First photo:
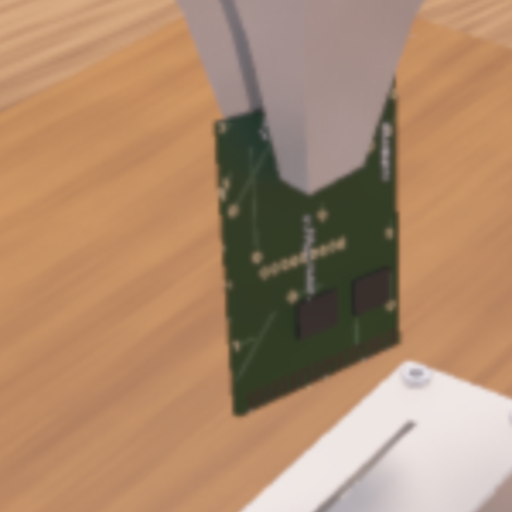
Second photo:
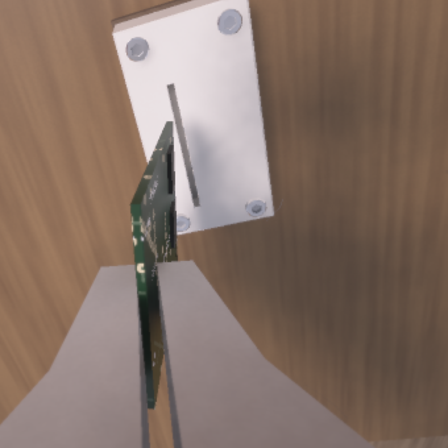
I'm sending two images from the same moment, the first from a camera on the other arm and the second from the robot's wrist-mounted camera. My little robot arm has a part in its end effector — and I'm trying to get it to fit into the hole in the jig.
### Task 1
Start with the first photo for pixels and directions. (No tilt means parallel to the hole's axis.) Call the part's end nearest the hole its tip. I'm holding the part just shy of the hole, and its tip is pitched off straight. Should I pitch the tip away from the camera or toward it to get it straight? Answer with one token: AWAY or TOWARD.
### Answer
AWAY
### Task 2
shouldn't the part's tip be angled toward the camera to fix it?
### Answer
no
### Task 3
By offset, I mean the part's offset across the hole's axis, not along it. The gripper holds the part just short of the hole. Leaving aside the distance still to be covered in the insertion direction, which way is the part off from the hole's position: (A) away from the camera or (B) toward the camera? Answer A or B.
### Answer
A
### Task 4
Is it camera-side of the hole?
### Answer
No.
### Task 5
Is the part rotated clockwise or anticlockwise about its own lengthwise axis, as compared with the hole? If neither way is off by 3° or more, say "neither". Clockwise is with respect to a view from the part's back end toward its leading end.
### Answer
Clockwise
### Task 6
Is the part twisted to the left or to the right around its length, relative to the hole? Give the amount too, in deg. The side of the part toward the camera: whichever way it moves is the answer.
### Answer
10.1° left
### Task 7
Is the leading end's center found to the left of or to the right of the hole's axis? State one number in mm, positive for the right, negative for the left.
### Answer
-6.3
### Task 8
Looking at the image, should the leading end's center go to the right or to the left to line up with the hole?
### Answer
Right
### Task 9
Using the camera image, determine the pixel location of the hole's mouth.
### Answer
[355, 477]
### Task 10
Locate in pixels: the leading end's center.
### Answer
[320, 379]
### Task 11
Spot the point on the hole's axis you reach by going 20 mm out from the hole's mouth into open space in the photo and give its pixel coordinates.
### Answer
[355, 389]
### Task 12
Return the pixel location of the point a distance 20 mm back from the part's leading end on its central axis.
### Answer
[316, 273]
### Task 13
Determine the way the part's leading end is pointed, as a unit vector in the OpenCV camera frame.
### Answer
[-0.02, 0.87, 0.49]
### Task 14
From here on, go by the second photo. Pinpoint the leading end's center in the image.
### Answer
[172, 196]
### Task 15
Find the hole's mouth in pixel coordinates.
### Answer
[185, 150]
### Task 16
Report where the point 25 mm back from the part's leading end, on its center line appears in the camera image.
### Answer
[162, 242]
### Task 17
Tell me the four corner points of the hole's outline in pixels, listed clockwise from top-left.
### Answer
[166, 85], [173, 83], [200, 206], [194, 207]
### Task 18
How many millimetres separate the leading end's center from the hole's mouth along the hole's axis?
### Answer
21.6 mm
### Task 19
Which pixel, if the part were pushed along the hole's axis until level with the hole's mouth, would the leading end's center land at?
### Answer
[168, 162]
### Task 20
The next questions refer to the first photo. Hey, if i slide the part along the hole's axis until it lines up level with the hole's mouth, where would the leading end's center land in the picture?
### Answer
[320, 473]
